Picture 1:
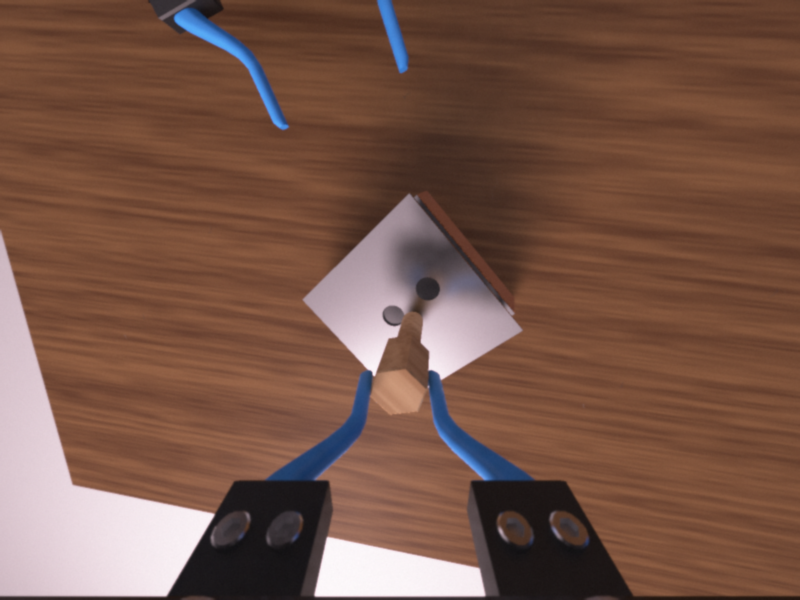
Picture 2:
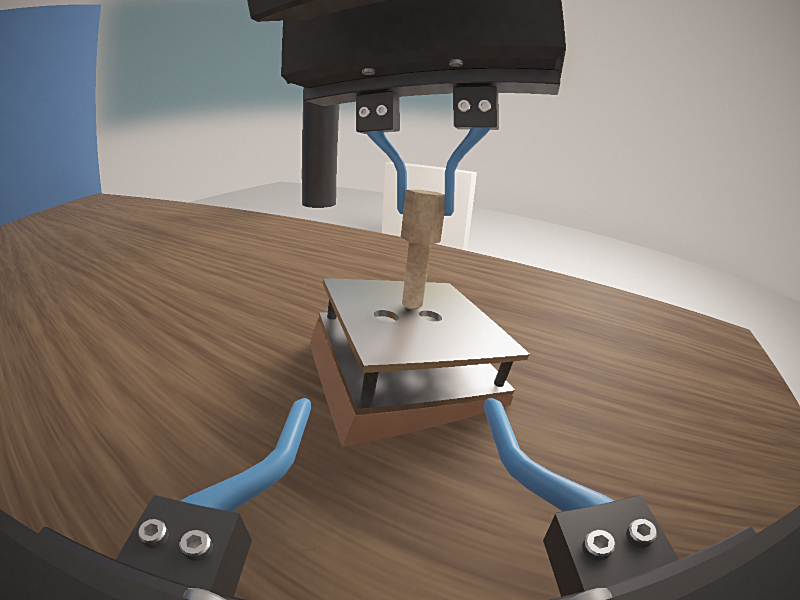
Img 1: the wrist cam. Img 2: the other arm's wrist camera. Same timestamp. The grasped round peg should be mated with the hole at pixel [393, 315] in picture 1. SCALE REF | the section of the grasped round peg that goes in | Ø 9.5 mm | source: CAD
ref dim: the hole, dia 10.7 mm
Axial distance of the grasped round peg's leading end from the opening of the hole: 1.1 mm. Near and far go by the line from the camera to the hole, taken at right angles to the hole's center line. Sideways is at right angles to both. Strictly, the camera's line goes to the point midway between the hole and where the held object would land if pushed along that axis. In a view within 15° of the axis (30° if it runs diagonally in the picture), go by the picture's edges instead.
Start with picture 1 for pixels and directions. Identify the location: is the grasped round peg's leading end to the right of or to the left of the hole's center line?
Right

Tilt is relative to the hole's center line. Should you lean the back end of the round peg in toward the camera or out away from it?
away

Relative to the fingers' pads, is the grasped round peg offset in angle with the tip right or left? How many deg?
Right, 7 degrees
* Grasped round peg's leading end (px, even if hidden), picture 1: [412, 320]
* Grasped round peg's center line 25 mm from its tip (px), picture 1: [407, 346]
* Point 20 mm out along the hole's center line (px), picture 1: [381, 335]
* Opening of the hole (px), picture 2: [430, 315]
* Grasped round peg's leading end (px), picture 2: [411, 306]
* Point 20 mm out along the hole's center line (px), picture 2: [440, 274]
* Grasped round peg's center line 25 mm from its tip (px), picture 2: [418, 253]
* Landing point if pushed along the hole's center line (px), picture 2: [411, 308]
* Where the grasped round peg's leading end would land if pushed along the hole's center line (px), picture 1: [413, 319]

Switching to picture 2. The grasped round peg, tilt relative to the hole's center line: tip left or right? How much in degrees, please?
Right, 5 degrees

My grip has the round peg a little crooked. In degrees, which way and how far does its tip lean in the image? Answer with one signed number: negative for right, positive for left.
-5°

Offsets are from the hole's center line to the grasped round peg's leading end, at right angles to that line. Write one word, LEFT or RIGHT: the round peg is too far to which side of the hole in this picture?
LEFT

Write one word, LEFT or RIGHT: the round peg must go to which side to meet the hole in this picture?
RIGHT
